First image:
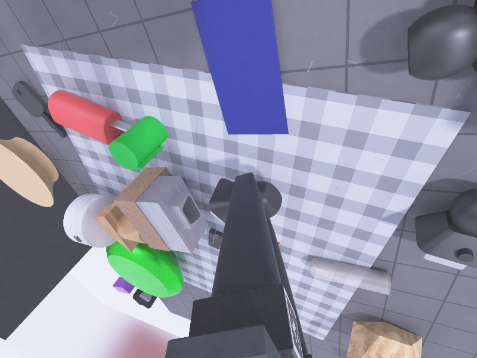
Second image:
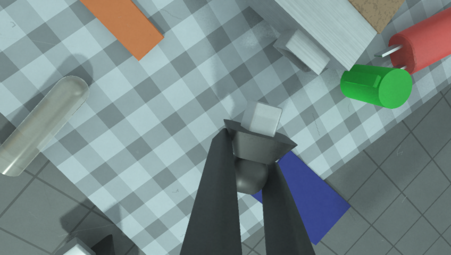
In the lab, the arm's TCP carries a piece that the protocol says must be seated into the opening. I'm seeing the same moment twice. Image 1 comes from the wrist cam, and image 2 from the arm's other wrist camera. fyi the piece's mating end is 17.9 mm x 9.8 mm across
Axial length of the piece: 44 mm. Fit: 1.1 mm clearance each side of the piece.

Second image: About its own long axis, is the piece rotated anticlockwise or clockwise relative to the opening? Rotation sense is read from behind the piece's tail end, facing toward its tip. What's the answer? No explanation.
Anticlockwise

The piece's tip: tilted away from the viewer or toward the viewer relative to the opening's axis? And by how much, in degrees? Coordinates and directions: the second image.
Toward, 9 deg

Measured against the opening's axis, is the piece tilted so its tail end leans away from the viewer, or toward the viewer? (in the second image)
Away

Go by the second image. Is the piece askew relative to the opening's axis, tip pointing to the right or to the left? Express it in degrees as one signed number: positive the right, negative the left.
-19

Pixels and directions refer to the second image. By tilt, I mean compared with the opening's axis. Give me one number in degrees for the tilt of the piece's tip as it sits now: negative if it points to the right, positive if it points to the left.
+19°
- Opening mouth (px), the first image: [190, 211]
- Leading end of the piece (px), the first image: [219, 212]
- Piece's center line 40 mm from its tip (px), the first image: [267, 198]
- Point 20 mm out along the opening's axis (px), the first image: [214, 213]
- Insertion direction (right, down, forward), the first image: [-0.86, 0.01, 0.51]
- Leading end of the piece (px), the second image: [267, 104]
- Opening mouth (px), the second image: [295, 60]
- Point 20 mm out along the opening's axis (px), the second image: [270, 95]
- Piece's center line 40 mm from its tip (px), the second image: [243, 180]
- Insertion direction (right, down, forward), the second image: [0.58, -0.81, -0.06]
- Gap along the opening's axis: 24.3 mm
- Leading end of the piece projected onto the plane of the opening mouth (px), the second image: [298, 62]
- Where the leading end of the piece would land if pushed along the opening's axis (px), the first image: [189, 210]
